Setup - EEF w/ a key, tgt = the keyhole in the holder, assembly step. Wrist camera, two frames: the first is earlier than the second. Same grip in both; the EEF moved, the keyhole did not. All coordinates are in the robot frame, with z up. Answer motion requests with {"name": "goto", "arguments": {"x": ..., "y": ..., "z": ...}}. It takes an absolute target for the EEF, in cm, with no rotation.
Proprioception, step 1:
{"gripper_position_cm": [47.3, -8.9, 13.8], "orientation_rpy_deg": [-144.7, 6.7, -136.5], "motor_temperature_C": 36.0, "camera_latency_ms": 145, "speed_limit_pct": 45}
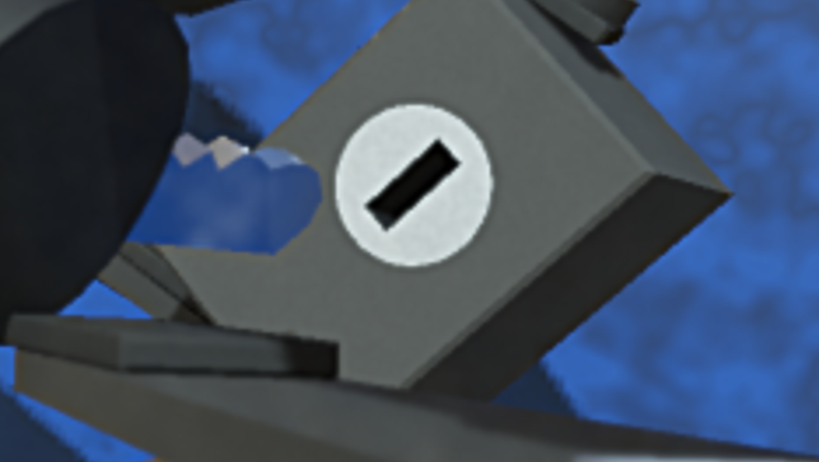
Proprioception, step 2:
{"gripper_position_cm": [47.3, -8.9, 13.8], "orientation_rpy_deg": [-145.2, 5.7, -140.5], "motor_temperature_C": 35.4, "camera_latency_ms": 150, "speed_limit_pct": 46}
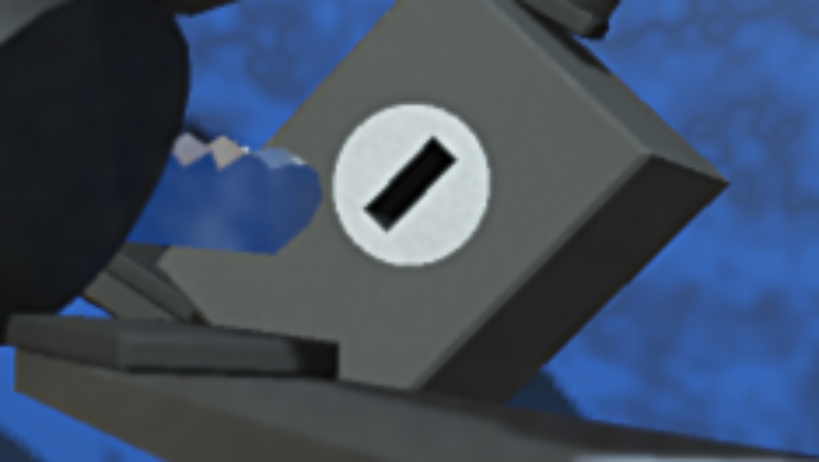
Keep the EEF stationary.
{"name": "goto", "arguments": {"x": 47.3, "y": -8.9, "z": 13.8}}
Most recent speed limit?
46%
